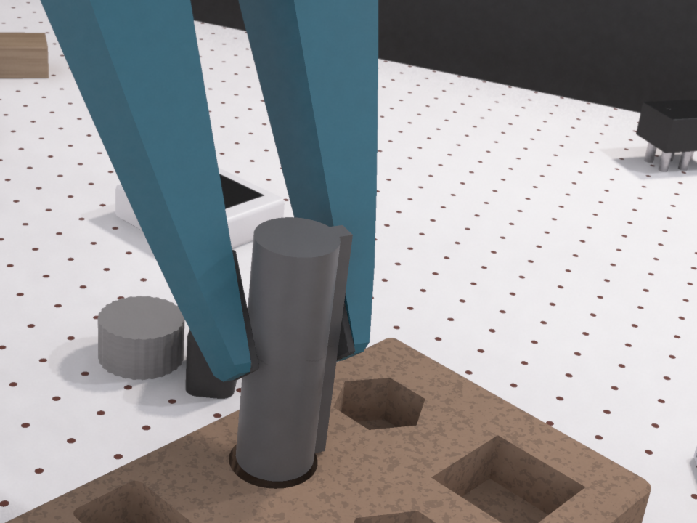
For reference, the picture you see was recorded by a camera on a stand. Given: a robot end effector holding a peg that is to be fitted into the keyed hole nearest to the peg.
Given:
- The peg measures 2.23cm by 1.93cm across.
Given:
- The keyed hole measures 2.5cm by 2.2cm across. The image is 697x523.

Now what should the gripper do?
Turn the peg 18° counterclockwise, as seen from its upper end. Then push it straight in.
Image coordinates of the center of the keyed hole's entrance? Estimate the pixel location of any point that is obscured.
(273,459)
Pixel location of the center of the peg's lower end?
(274,455)
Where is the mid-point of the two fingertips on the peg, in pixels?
(293,366)
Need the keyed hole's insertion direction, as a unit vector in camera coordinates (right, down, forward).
[-0.09, 0.88, 0.46]
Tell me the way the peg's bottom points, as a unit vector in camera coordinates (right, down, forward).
[-0.11, 0.88, 0.47]
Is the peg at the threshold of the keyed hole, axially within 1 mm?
Yes
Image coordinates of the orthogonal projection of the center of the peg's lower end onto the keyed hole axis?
(273,457)
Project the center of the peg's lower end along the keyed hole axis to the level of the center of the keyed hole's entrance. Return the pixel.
(274,458)
